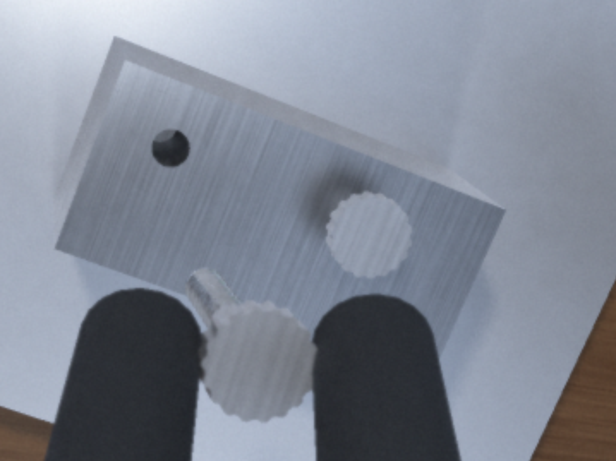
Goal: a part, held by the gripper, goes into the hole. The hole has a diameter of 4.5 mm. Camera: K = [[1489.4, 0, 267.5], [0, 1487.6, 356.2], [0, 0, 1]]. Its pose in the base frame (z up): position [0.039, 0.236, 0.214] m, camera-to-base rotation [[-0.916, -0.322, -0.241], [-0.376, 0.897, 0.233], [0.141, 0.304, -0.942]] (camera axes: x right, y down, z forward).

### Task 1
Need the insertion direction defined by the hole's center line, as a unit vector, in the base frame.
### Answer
[0.00, 0.00, -1.00]
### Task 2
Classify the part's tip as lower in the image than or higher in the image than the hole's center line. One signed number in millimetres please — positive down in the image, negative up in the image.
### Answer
8
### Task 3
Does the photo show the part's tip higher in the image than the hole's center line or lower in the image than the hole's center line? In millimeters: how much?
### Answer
8 mm lower
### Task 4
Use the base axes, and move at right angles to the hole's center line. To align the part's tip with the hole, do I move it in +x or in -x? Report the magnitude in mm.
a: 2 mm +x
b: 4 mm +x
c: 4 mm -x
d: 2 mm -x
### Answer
b
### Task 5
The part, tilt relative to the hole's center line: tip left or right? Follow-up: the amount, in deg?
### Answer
3.3° left
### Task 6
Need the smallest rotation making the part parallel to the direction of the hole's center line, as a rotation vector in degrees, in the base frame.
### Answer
[-3, 2, 0]
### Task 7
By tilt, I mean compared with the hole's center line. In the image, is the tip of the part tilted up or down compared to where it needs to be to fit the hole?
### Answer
down
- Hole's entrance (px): x=170, y=148
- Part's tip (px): x=204, y=286
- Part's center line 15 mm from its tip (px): x=231, y=324
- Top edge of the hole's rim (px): x=170, y=129
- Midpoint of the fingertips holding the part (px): x=257, y=338
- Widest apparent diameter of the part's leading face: 40 px
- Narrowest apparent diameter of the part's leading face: 39 px
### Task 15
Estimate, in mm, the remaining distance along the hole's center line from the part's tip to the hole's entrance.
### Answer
Can't tell exactly when looking along the axis: probably 23 to 41 mm. A side view would help.
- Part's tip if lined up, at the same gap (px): x=197, y=204
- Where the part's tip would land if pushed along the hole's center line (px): x=177, y=217
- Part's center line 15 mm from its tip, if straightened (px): x=221, y=330
